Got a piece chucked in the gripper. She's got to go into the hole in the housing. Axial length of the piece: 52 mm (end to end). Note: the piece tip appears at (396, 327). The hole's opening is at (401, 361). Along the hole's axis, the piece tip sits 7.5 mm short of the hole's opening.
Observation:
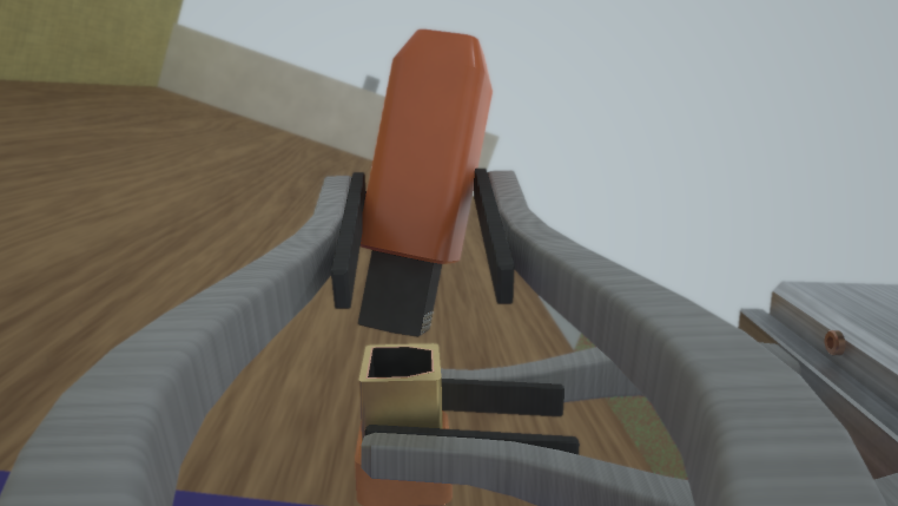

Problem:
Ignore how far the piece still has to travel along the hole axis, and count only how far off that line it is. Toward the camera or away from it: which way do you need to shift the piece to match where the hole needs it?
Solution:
Away
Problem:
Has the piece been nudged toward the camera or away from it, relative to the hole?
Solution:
Toward it
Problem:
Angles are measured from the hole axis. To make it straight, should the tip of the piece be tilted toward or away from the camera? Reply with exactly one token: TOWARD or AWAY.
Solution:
AWAY
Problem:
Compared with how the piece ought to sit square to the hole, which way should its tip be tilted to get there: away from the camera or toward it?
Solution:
Away from the camera
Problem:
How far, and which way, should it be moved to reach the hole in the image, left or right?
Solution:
0.7 mm right
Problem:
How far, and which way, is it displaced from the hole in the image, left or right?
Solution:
0.7 mm left
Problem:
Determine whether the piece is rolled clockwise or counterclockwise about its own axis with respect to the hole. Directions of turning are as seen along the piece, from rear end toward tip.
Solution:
clockwise
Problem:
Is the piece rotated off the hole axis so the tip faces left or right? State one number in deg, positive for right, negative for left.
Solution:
-13
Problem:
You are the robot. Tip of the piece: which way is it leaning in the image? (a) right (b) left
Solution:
b
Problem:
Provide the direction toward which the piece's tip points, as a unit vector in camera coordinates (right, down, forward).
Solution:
[-0.19, 0.98, 0.01]
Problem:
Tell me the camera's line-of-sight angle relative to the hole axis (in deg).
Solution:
67
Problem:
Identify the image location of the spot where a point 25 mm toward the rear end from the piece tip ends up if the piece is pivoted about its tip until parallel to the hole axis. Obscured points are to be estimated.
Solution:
(390, 190)
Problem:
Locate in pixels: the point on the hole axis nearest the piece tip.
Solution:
(399, 323)
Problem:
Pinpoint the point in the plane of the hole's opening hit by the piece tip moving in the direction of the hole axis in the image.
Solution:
(397, 366)
